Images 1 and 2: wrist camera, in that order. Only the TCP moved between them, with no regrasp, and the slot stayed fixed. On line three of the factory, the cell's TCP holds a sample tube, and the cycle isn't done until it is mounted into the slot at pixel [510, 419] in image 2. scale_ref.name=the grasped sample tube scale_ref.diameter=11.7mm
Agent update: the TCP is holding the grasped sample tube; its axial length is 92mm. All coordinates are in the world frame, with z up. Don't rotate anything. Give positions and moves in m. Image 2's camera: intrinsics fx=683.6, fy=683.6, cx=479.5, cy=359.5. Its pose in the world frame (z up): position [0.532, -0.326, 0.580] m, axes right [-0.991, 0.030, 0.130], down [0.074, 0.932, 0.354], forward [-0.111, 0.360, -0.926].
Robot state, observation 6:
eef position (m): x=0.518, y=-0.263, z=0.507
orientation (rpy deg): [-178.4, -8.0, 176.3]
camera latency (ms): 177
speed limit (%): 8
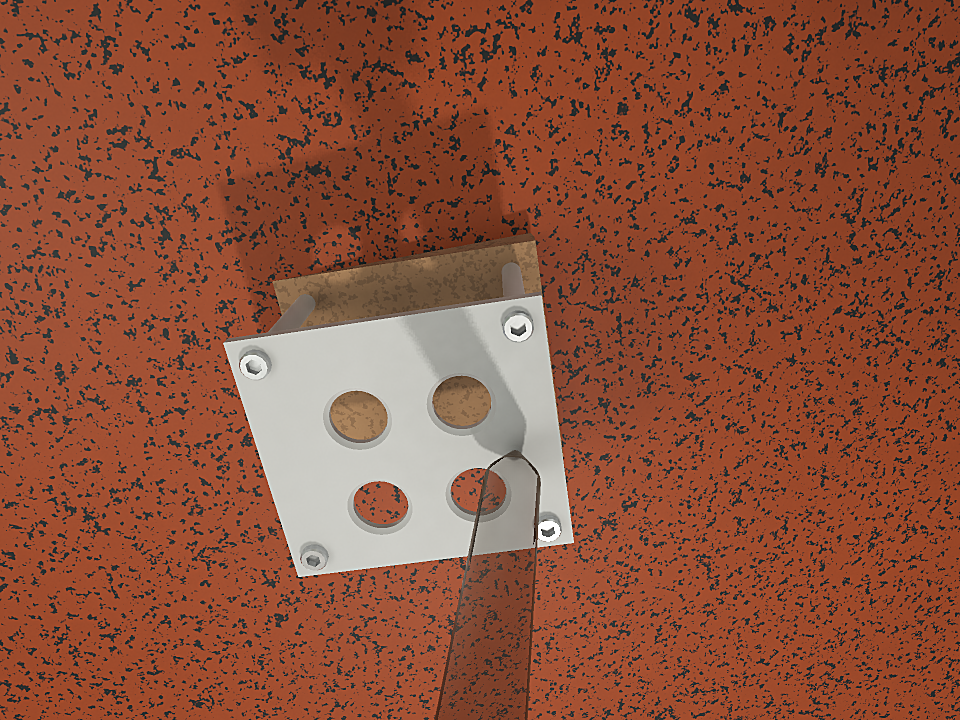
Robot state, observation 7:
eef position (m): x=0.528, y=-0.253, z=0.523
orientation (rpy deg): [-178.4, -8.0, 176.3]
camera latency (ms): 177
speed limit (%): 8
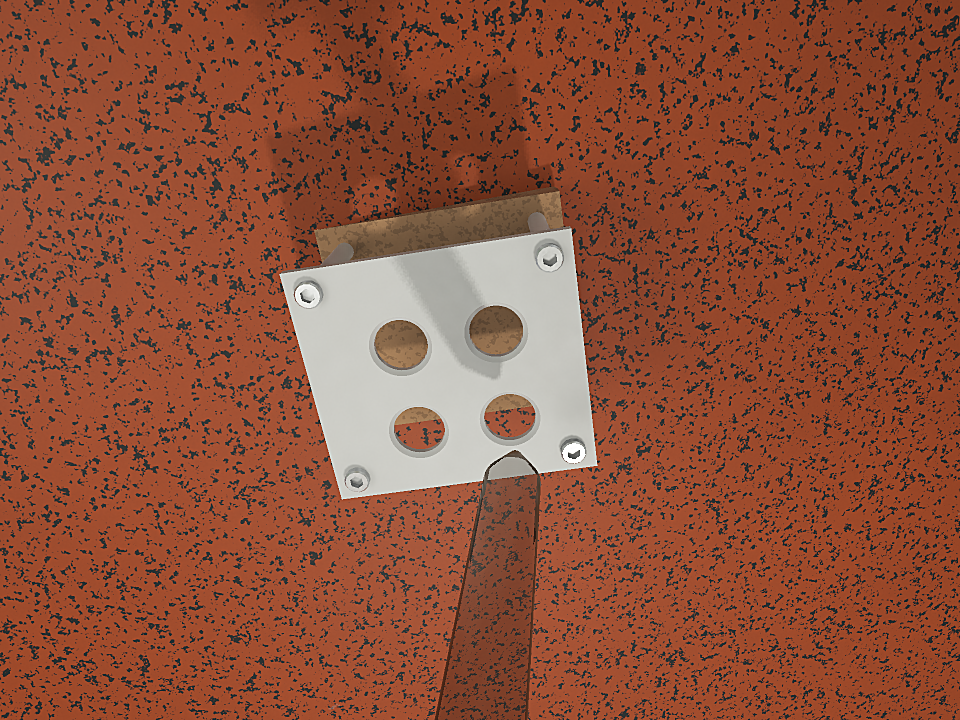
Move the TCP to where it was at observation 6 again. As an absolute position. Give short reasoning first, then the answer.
Now at x=0.528, y=-0.253, z=0.523
Move by x=-0.010, y=-0.010, z=-0.016
x: 0.528 - 0.010 = 0.518
y: -0.253 - 0.010 = -0.263
z: 0.523 - 0.016 = 0.507
Answer: x=0.518, y=-0.263, z=0.507

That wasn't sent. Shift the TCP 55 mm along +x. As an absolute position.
x=0.583, y=-0.253, z=0.523
